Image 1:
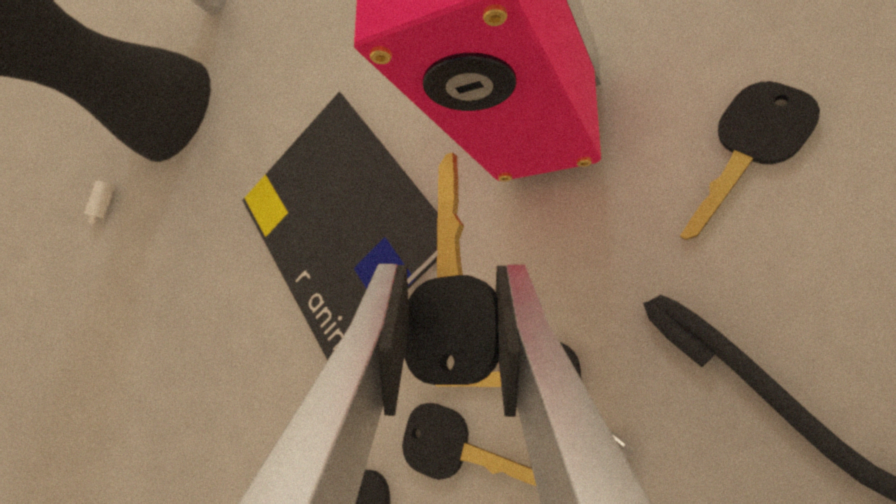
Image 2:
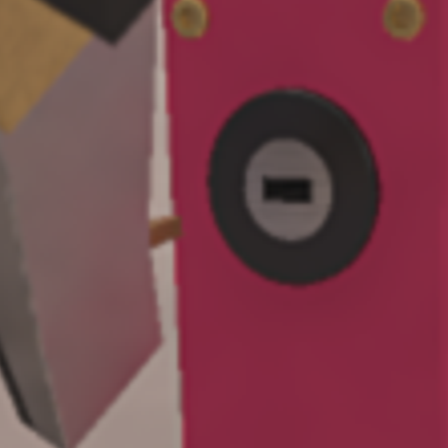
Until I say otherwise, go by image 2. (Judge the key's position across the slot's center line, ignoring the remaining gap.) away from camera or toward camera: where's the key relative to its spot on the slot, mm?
away from camera, 5.8 mm

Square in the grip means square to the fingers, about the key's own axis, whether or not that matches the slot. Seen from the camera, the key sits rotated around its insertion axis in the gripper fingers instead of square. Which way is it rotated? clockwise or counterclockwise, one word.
counterclockwise

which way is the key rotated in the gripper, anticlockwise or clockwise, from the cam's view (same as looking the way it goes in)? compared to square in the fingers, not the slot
anticlockwise

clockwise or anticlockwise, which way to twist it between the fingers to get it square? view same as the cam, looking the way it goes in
clockwise
